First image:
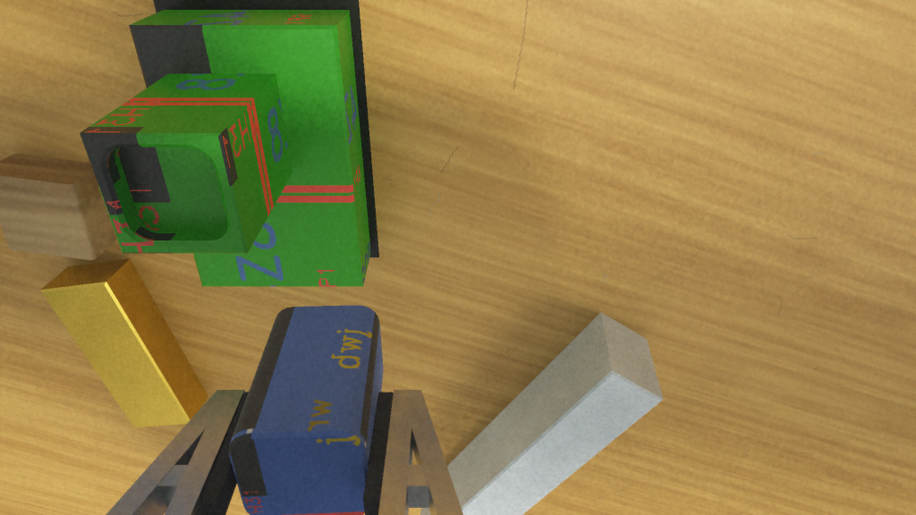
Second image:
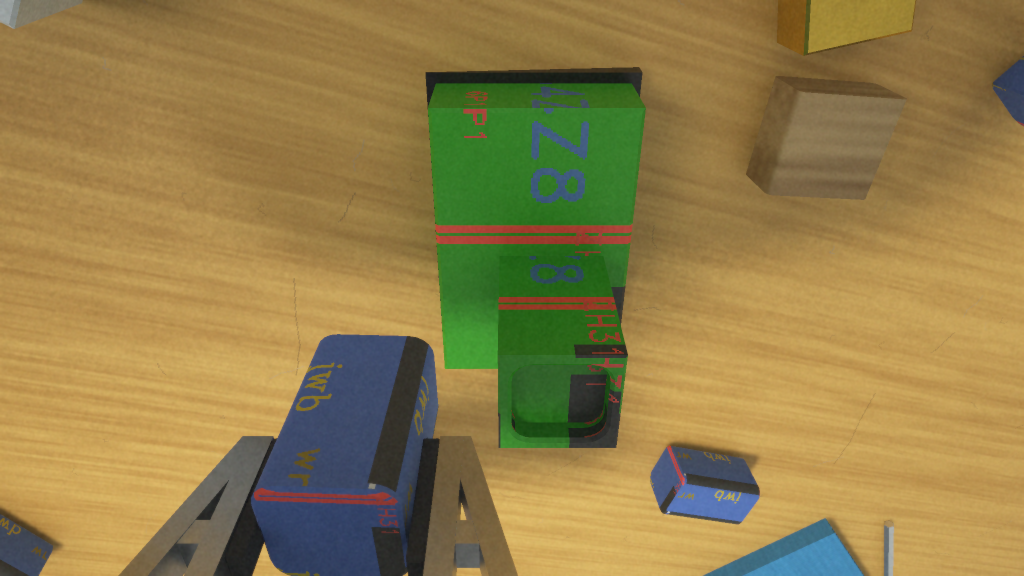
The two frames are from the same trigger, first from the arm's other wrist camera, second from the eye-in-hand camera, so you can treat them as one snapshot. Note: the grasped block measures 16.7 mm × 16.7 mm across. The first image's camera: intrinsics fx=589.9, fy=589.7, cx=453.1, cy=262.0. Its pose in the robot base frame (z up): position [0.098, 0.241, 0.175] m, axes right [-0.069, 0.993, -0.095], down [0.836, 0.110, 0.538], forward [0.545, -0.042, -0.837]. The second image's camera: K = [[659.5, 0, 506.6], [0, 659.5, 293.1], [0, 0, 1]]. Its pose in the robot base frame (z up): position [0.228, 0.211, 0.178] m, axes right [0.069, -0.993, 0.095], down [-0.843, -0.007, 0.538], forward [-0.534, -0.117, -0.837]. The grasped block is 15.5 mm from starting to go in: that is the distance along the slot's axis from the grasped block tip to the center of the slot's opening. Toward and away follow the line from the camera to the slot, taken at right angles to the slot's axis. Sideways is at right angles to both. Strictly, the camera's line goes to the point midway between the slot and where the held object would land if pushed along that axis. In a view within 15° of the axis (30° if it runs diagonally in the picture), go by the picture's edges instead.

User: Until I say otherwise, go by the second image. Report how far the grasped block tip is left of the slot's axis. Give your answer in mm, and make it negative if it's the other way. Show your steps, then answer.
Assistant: Tip at [380, 377], slot at [560, 405]
Gap along the axis ≈ 15.5 mm
Pushed straight in, it lands at [395, 317]
Its miss has a component of 168.8 px left
Scale that way ≈ 5.72 px/mm
Offset = 168.8 / 5.72 = 29.5 mm
Final answer: +29.5
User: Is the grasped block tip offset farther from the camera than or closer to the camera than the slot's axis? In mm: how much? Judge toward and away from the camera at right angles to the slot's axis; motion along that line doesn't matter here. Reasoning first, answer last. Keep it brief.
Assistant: The second image: tip at [380, 377], slot at [560, 405]
The first image: tip at [331, 345], slot at [167, 197]
Let g be the gap along the axis, d the offset away from the second image's camera, and s the offset to the right in the second image
s ≈ -29.5 mm
In the second image it looks -6.2 mm out along the axis: 0.68 g + 0.72 d + 0.13 s = -6.2
In the first image it looks 3.1 mm out along the axis: 0.59 g - 0.58 d + 0.56 s = 3.1
Solving: g = 15.6 mm, d = -18.0 mm
Final answer: 18.0 mm closer
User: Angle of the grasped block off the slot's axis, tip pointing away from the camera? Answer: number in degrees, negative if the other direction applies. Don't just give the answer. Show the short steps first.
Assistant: If it were straight, the grasped block would be seen about 41° from end-on
It's seen about 44° from end-on
Its rear end leans 44 - 41 = 3° farther from the camera, so its tip points closer to the camera
Final answer: -3
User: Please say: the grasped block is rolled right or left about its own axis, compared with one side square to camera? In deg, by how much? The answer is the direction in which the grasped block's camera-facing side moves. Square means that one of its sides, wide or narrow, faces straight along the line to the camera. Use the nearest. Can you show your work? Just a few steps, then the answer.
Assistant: Across its tip, its midline runs from [327, 376] to [433, 379]
Square to the camera, that would run from [327, 363] to [432, 391]
So it's rolled about 18° left
Final answer: 18° left
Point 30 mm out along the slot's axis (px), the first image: [71, 303]
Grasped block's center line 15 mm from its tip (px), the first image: [317, 411]
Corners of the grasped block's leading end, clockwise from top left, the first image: [275, 307], [375, 305], [382, 380], [290, 382]
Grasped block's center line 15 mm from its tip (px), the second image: [356, 456]
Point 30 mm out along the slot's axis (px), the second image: [574, 546]
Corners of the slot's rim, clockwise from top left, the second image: [511, 367], [612, 367], [604, 440], [511, 440]
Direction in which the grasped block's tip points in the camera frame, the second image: [0.04, -0.57, 0.82]
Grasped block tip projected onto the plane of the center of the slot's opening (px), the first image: [345, 291]
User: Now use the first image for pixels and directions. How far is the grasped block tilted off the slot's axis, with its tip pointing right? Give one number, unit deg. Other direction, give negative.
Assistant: -1
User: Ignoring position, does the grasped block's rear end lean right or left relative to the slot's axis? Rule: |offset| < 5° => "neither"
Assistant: neither
